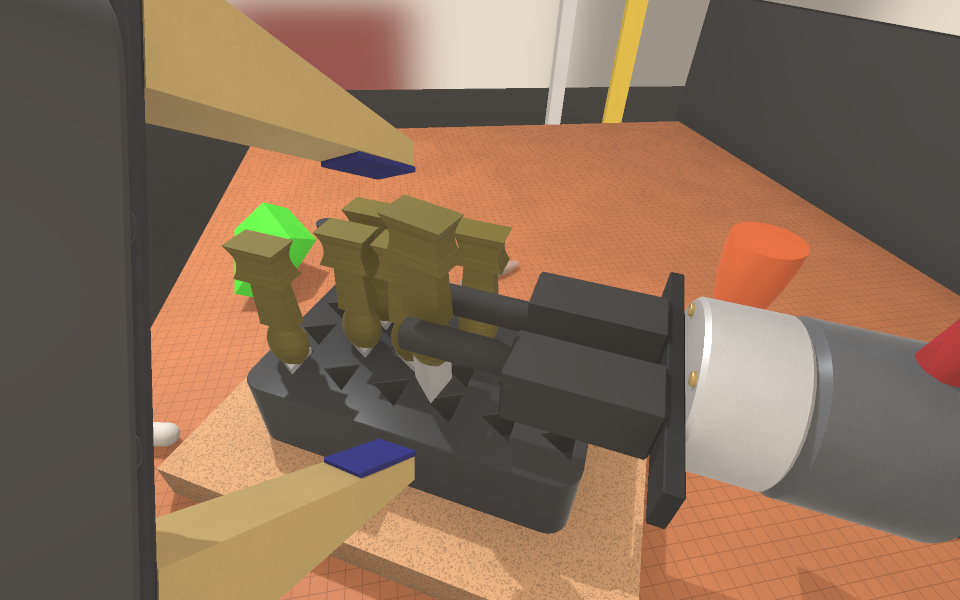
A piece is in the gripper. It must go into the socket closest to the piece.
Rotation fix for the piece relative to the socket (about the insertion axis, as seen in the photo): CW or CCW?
CCW

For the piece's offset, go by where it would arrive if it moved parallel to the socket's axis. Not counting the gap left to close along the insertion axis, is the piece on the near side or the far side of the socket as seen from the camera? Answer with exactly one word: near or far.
near

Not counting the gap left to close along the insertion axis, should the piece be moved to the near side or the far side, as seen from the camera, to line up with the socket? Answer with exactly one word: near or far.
far

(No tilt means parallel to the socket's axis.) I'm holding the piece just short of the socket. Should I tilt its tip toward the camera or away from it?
Toward the camera.

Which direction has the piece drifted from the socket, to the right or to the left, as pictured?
It has drifted to the left.

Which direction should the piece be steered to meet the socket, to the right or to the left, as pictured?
It should be steered to the right.
